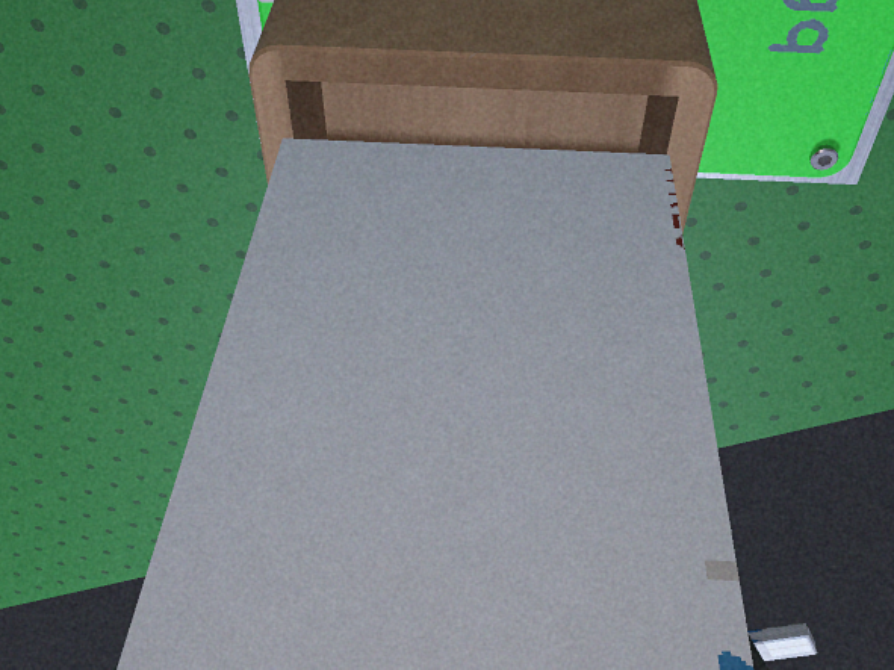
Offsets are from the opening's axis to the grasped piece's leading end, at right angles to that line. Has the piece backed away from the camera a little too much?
No
